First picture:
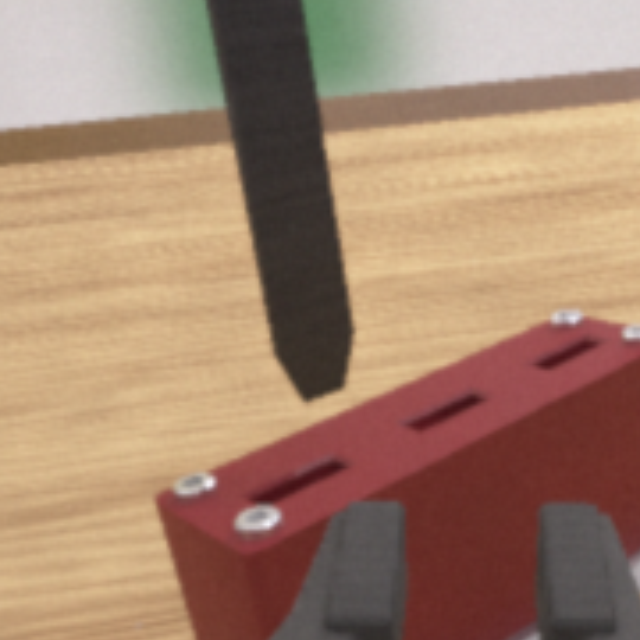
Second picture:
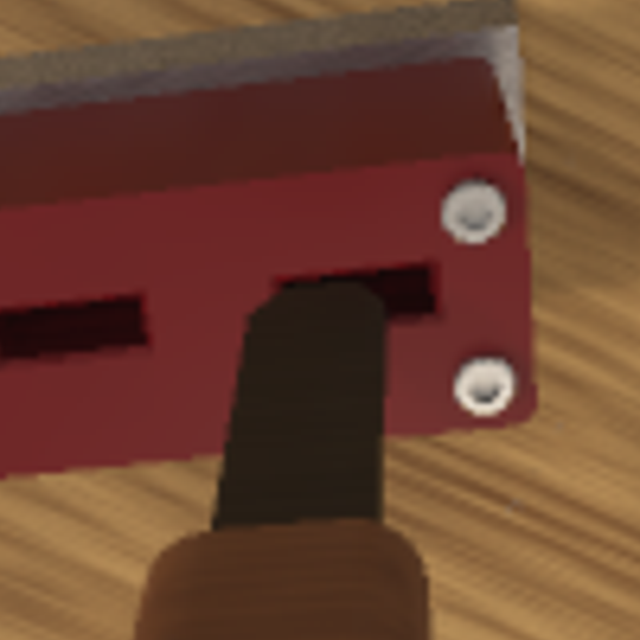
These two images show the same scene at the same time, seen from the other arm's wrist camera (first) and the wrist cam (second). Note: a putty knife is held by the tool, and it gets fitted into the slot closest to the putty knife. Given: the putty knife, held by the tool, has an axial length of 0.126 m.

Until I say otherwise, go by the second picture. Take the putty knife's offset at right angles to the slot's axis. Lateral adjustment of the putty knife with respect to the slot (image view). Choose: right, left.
Right
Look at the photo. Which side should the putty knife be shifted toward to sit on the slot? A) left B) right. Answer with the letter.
B
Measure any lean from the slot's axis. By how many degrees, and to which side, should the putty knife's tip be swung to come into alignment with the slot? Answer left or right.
2 degrees, left
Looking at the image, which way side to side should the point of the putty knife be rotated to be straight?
Left
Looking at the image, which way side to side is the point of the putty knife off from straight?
Right
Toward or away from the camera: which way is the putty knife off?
Toward the camera
